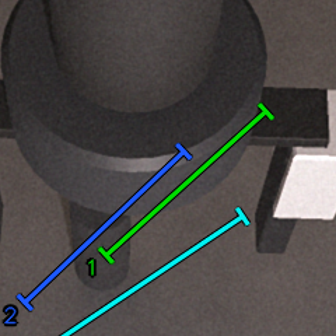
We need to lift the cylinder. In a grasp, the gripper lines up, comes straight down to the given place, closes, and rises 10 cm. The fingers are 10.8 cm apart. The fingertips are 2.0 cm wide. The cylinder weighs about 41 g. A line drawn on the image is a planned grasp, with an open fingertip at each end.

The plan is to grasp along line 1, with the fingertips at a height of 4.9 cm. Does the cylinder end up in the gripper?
No.
